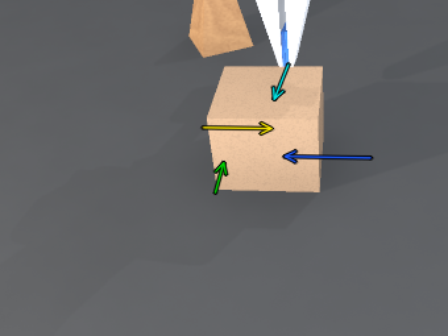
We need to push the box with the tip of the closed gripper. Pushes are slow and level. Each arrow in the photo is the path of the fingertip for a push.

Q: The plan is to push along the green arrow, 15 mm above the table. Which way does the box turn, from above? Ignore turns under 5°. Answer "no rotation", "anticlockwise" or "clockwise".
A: clockwise
